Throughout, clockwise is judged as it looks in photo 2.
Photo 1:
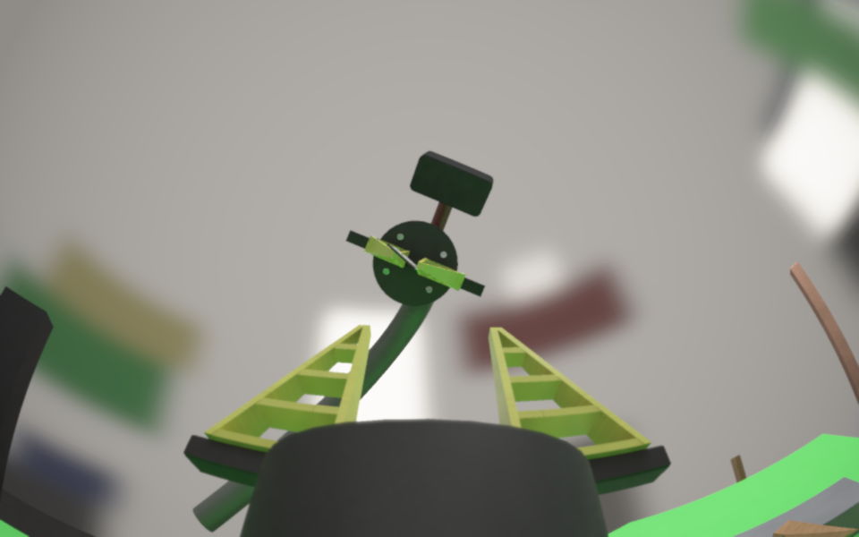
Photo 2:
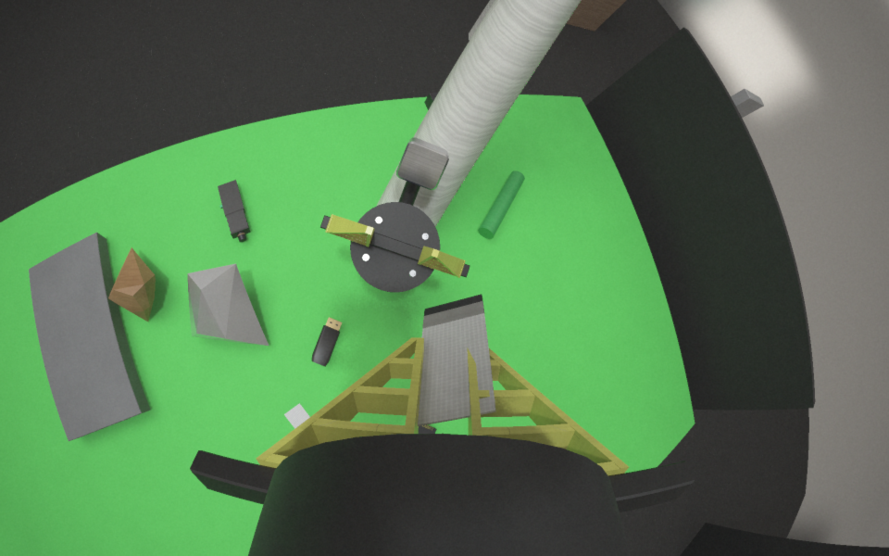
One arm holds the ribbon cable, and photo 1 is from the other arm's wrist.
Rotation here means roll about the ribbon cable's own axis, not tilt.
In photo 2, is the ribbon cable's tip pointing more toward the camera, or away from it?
Away
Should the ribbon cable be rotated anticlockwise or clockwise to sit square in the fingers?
Clockwise
